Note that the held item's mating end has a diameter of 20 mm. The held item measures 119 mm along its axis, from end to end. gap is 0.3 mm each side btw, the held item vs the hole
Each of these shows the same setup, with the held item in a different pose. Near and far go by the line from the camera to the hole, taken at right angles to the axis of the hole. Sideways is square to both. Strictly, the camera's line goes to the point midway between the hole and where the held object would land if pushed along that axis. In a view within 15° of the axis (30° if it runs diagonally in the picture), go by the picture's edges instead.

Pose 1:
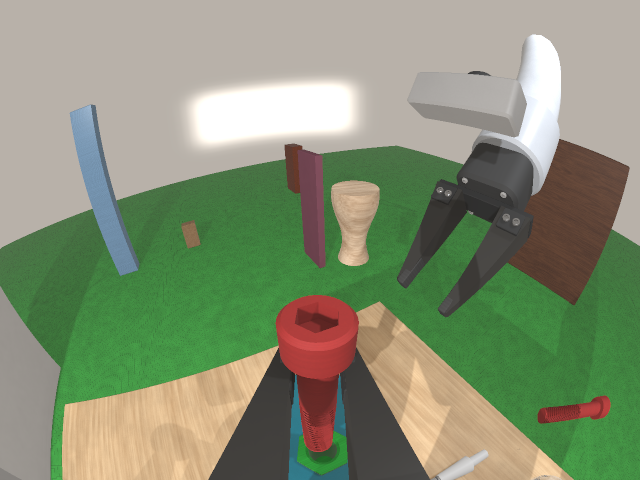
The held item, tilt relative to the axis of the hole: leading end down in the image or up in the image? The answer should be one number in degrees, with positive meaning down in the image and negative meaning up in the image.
6

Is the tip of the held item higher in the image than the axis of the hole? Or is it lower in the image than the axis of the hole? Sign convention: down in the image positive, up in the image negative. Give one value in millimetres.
-4

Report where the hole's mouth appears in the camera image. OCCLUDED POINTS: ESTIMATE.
(322, 449)

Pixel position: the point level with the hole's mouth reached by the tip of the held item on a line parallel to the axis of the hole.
(318, 444)

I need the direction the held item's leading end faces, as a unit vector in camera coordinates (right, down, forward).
[0.00, 0.91, 0.41]

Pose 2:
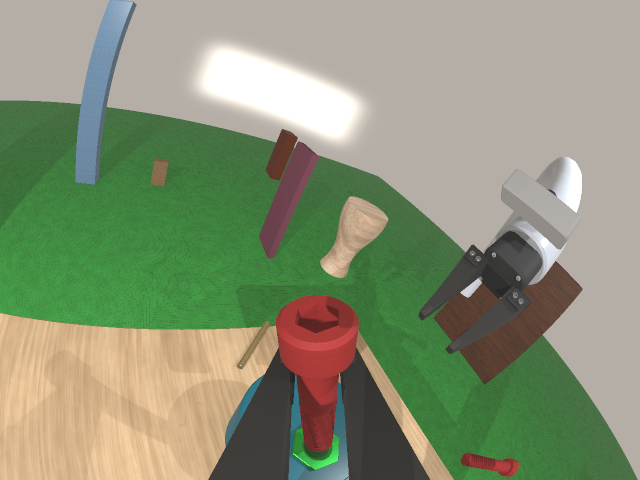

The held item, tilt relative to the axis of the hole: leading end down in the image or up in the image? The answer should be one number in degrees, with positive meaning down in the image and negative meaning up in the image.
6

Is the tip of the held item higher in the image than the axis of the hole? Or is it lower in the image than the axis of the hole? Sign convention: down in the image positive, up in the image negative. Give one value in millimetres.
0

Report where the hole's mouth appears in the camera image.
(317, 445)

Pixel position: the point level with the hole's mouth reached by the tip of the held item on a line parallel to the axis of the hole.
(310, 444)

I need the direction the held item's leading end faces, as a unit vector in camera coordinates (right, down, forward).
[0.00, 0.91, 0.41]

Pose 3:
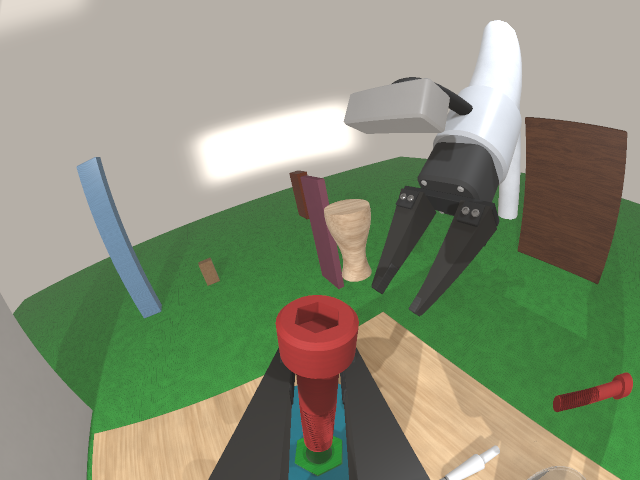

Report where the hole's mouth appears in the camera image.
(318, 451)

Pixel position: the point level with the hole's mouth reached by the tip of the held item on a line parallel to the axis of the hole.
(324, 450)

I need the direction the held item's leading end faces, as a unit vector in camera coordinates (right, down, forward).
[0.00, 0.91, 0.41]

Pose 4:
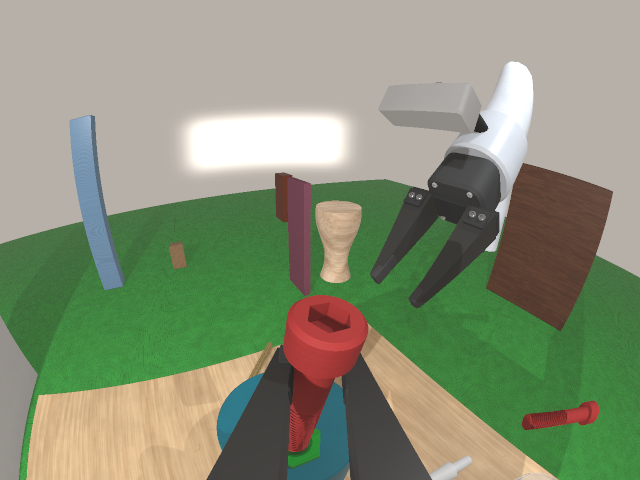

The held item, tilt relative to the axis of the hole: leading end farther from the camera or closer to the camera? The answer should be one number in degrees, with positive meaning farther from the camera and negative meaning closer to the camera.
2

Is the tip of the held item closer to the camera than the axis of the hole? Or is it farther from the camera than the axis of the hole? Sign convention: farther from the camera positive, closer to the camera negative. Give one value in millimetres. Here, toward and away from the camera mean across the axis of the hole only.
0

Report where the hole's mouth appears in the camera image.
(294, 441)

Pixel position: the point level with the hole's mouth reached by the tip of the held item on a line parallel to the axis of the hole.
(294, 441)

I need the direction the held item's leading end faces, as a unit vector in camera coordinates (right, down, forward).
[-0.18, 0.90, 0.39]

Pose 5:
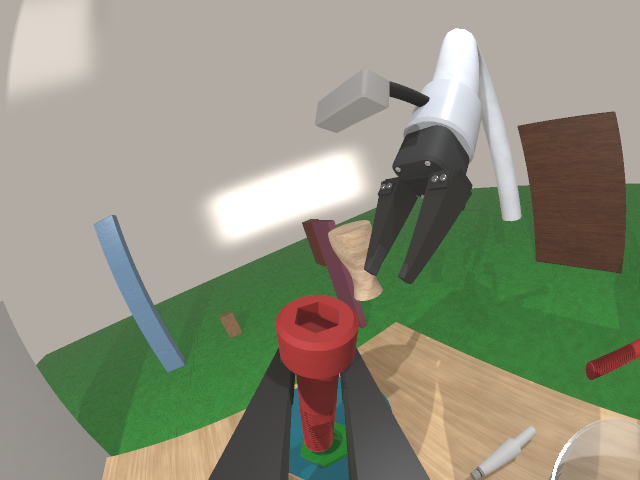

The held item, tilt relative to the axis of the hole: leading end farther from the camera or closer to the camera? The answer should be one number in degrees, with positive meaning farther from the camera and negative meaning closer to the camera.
18

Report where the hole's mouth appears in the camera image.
(325, 441)

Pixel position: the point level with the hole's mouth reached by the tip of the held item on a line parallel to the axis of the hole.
(320, 442)

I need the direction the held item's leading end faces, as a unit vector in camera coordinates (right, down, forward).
[0.00, 0.91, 0.41]

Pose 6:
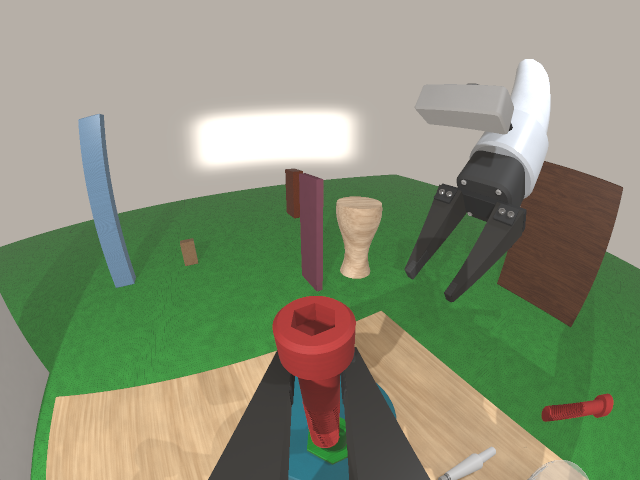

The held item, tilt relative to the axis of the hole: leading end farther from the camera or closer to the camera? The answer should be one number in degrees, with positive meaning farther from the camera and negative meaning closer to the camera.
2

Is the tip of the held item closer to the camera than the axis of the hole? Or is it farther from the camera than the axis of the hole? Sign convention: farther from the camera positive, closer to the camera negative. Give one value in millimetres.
0

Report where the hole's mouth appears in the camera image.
(333, 437)

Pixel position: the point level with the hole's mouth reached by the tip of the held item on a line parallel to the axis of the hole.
(325, 436)

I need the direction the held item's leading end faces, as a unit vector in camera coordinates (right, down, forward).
[0.05, 0.90, 0.44]

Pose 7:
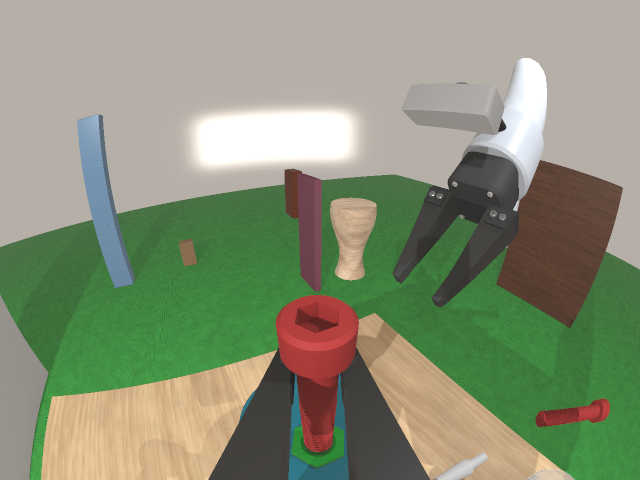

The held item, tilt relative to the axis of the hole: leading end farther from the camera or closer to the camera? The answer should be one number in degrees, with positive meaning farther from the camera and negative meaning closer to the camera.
0

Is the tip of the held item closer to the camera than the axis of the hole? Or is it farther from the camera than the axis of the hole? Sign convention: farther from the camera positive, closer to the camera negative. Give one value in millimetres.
0

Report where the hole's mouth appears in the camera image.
(318, 441)

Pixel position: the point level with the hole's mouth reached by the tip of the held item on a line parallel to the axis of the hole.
(318, 441)

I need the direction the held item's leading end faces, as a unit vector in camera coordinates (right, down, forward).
[0.00, 0.91, 0.41]
